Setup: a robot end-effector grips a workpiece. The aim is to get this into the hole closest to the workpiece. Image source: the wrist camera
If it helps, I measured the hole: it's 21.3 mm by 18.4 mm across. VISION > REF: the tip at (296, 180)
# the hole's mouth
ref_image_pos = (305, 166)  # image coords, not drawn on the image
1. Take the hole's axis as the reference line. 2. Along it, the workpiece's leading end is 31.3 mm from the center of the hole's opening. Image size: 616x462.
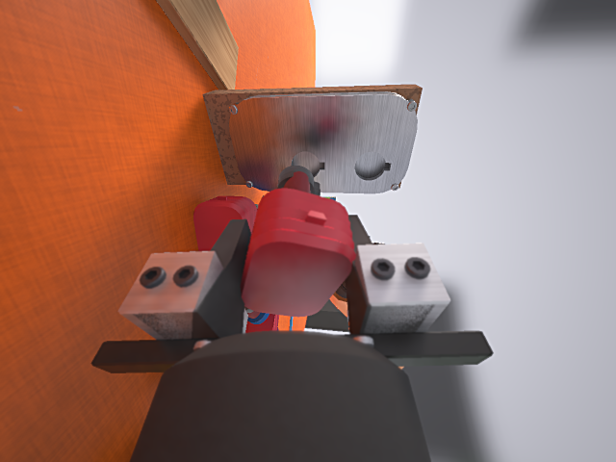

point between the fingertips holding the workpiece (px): (294, 227)
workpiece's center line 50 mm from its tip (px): (292, 257)
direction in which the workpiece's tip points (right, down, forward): [-0.01, -0.72, 0.70]
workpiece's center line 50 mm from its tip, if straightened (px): (273, 244)
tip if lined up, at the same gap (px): (298, 189)
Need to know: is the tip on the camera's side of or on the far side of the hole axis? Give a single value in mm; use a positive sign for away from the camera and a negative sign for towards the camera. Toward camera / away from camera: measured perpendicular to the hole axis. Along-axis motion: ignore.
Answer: -5
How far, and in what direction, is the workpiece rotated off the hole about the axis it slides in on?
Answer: 21 degrees clockwise
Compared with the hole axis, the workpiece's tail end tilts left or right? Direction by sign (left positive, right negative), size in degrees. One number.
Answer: -9
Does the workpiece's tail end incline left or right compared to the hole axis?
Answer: right
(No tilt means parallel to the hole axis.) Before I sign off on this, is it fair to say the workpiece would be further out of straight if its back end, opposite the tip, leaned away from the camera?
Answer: Yes
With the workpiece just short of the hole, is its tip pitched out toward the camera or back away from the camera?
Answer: Out toward the camera
